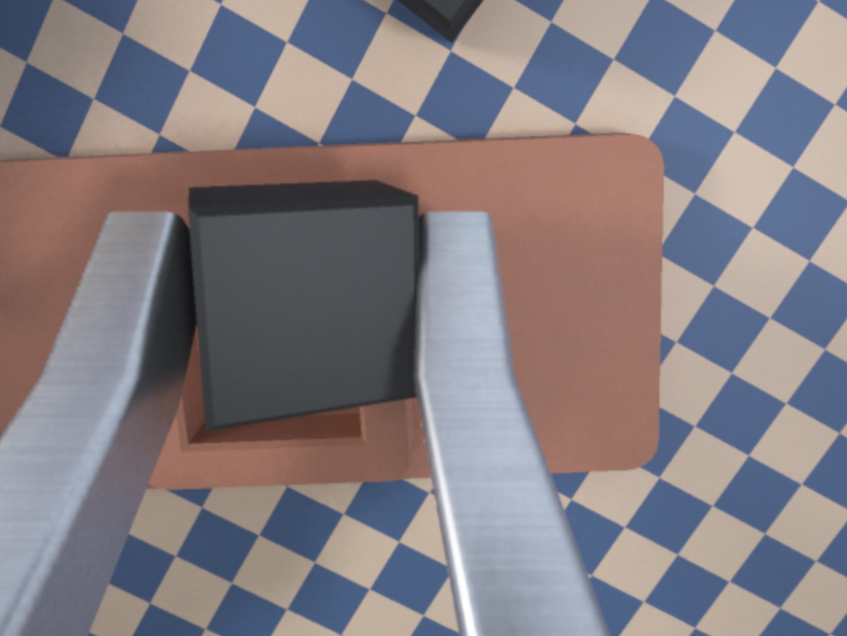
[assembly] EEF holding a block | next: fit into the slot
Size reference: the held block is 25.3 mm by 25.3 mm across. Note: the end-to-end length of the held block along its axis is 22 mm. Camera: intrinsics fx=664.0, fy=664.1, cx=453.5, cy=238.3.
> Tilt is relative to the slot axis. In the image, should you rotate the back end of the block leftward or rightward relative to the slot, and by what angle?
Leftward, 21°

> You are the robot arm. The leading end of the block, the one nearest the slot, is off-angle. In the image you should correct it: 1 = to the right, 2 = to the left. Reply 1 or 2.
1

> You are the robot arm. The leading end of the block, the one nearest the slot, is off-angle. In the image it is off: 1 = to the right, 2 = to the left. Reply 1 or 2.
2

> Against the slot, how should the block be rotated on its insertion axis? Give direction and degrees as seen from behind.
Anticlockwise 3°

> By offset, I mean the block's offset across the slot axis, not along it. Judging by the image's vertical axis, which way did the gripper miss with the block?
Up

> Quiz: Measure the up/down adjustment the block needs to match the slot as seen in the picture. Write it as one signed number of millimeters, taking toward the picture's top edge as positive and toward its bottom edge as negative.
-16.0 mm

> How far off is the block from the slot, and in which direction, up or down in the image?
16.0 mm up

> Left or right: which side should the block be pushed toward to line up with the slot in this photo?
left

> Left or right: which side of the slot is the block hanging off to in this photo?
right
